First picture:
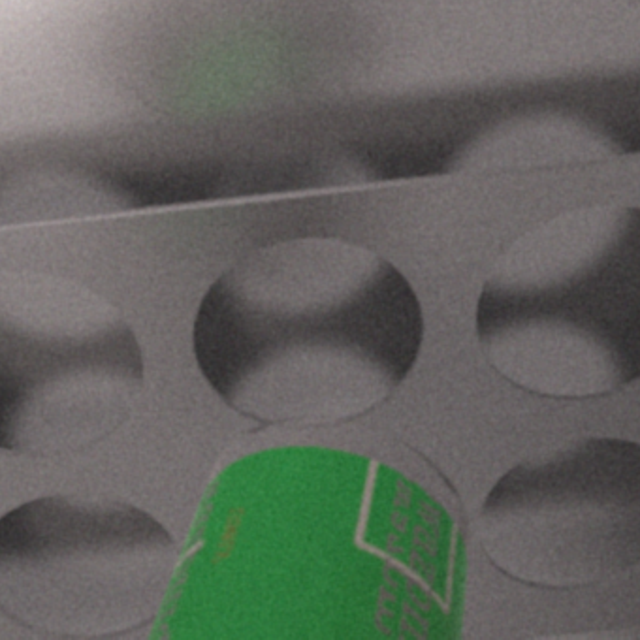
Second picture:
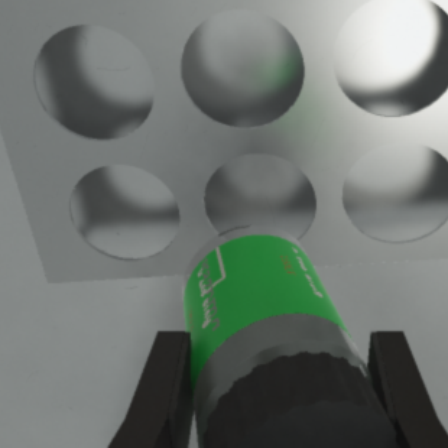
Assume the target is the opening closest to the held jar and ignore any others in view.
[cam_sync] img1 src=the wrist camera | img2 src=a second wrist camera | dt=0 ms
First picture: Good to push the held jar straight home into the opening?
No. Swing the held jar's tail end 16° right, pivoting on its leading end. Then guide it straight in.
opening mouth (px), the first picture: (308,338)
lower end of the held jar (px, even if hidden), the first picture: (338,506)
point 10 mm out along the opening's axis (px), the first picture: (312,371)
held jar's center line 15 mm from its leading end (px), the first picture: (319,588)
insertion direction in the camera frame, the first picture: [-0.04, -0.45, 0.89]
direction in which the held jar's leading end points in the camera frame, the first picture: [0.24, -0.50, 0.84]
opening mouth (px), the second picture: (259,204)
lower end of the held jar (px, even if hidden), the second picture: (246,279)
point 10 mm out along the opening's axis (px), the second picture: (257,219)
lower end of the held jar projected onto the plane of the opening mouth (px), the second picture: (256,204)
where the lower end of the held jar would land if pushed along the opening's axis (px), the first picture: (314,339)
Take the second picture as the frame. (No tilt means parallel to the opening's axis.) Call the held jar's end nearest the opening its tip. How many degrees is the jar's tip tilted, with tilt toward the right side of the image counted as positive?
-15°
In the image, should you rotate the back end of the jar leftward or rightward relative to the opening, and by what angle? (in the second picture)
Leftward, 15°
